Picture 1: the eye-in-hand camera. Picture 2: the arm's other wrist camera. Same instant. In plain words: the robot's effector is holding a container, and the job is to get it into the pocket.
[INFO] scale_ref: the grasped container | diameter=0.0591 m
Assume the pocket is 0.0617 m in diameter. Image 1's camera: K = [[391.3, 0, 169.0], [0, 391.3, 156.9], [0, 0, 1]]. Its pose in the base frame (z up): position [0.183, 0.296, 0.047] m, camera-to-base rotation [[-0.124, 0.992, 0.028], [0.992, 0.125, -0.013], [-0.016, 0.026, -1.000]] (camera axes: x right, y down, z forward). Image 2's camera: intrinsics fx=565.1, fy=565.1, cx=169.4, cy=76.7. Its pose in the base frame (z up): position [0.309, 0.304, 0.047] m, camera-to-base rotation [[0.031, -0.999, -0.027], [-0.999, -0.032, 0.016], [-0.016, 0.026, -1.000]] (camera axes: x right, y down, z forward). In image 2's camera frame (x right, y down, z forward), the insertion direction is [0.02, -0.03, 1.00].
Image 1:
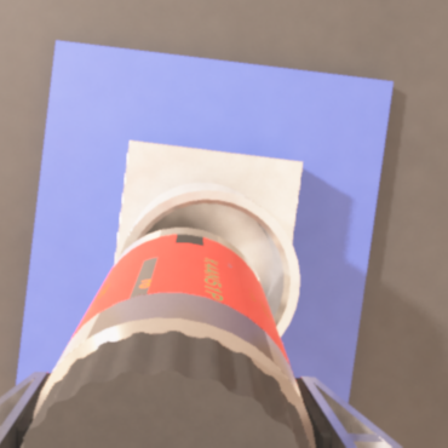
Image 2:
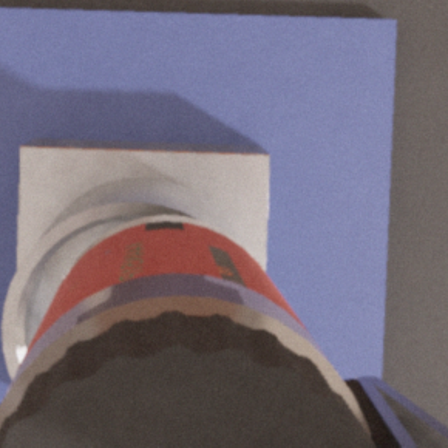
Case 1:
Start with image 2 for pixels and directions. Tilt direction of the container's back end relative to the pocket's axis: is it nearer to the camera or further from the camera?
Nearer
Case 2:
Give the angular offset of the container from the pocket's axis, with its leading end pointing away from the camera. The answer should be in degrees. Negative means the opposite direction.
5
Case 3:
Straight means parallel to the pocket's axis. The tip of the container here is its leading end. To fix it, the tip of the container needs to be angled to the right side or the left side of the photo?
It needs to be angled to the right side.
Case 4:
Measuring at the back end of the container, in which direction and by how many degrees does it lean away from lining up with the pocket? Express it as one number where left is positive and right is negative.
-3°
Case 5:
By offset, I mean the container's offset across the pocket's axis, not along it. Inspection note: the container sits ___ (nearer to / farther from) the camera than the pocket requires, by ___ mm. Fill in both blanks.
Nearer to, 7 mm
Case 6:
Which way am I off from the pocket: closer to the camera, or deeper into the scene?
Closer to the camera.
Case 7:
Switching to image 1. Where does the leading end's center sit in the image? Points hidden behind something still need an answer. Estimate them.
(183, 303)
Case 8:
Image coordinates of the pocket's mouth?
(207, 281)
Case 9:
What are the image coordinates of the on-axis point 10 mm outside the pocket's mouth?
(209, 290)
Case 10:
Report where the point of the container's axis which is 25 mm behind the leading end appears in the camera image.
(179, 341)
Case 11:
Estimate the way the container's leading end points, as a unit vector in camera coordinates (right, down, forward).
[0.08, -0.10, 0.99]
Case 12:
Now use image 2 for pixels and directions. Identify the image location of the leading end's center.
(165, 328)
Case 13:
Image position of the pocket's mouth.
(132, 332)
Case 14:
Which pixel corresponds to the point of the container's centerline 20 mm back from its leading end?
(168, 363)
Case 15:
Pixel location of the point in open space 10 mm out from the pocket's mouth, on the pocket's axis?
(129, 351)
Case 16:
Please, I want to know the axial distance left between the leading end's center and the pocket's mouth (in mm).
10
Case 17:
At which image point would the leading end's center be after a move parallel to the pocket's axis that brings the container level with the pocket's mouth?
(166, 312)
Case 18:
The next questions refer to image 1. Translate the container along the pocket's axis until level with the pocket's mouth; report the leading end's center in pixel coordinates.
(182, 293)
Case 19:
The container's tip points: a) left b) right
b
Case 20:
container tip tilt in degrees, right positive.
4
